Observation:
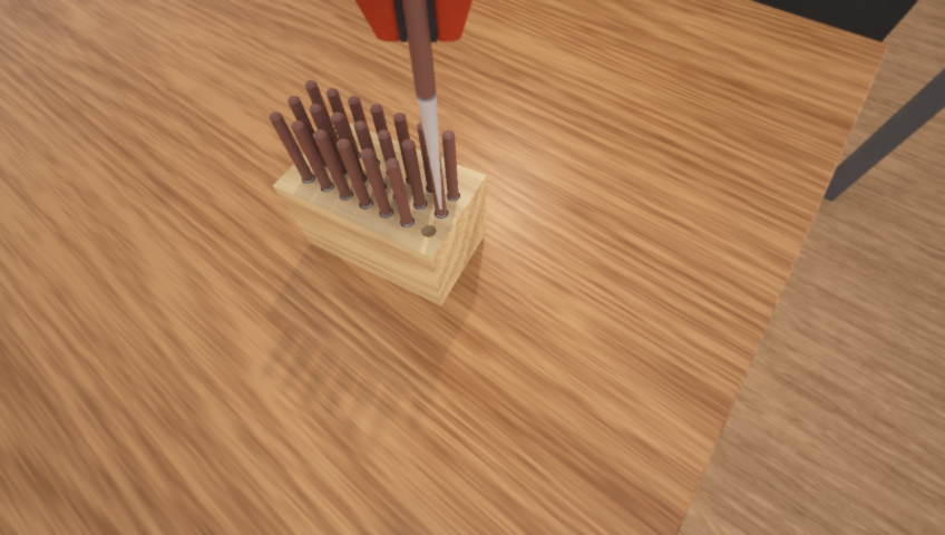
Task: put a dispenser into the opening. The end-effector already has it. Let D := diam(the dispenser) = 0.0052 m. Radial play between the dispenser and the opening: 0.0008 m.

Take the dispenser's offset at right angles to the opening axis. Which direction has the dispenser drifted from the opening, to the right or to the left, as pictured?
It has drifted to the right.

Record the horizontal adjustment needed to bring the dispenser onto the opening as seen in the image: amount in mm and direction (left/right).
6.2 mm left

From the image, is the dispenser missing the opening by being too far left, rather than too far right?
No

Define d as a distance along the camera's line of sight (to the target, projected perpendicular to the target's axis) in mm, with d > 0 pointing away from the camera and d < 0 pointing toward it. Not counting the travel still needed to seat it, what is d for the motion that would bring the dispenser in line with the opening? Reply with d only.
16.5

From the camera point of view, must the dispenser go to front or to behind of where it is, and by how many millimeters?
To behind, 16.5 mm

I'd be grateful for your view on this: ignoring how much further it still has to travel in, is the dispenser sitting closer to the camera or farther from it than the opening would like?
closer
